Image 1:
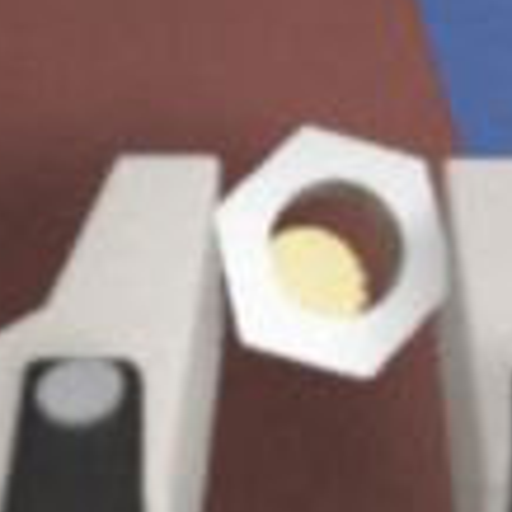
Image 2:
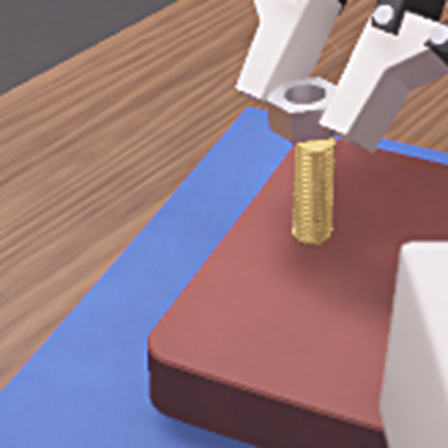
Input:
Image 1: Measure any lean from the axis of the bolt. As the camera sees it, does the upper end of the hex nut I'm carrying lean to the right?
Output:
Yes
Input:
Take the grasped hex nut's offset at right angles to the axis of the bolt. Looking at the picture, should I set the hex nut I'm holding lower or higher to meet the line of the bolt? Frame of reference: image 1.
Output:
lower
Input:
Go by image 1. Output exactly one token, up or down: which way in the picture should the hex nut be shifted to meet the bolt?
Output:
down
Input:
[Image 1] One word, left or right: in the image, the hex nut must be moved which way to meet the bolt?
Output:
left
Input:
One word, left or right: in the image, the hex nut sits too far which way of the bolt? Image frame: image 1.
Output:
right
